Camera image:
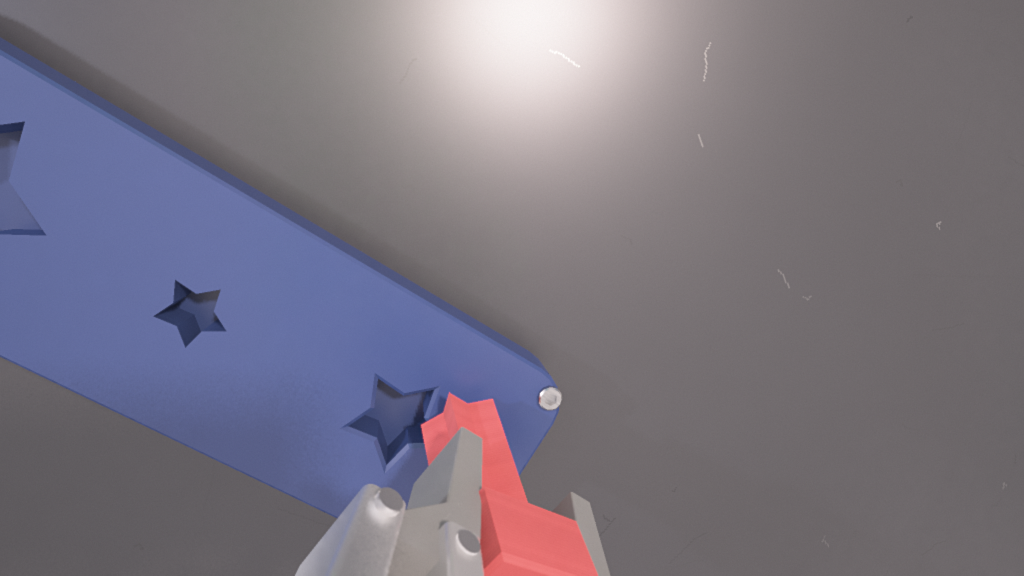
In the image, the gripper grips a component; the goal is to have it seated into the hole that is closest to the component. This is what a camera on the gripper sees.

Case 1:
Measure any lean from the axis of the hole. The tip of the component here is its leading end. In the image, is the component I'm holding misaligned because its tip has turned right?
No

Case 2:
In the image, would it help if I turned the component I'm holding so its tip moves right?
Yes

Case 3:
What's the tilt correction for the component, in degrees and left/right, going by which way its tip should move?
4° right

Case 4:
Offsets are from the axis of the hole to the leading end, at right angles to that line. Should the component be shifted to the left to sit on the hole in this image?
Yes

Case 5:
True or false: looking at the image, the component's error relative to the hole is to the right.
True

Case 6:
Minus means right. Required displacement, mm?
16.1 mm

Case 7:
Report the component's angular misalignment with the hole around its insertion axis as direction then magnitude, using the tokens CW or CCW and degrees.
CW 3

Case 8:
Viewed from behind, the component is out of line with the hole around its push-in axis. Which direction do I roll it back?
Counterclockwise

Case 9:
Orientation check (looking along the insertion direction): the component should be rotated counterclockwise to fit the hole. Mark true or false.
True

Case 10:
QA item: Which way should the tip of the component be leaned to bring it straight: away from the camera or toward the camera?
The tip should be leaned 21° away from the camera.

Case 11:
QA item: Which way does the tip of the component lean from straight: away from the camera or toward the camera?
The tip leans 21° toward the camera.
